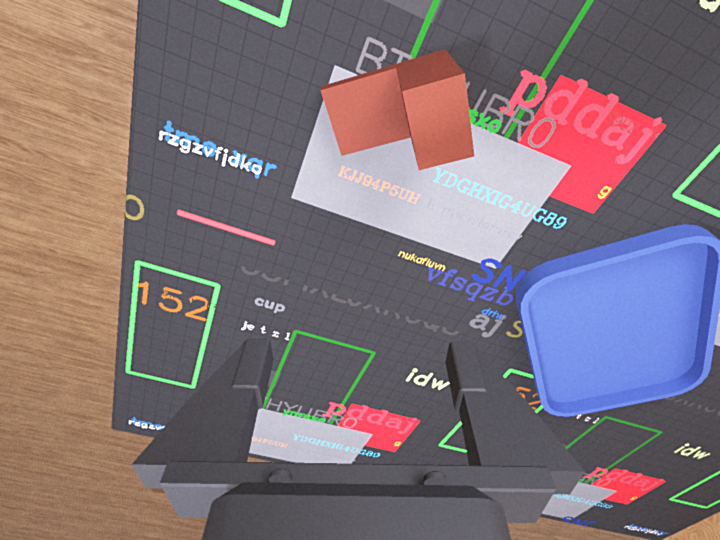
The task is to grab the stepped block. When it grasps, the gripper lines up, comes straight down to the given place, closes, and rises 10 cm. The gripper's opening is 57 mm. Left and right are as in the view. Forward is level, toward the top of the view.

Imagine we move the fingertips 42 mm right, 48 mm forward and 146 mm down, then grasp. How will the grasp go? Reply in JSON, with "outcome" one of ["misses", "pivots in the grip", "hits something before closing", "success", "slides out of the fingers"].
{"outcome": "success"}

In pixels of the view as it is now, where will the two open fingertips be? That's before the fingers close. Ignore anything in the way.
(388, 81) and (495, 83)

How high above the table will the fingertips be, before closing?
49 mm
